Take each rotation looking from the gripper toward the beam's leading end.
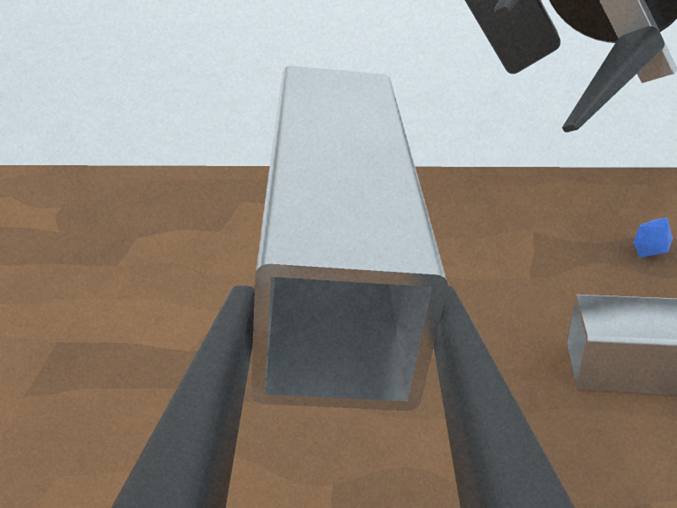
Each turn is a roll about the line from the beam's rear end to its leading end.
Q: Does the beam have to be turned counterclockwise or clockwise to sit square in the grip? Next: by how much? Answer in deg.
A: 6° counterclockwise
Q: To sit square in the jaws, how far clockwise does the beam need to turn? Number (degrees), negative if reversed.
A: -6
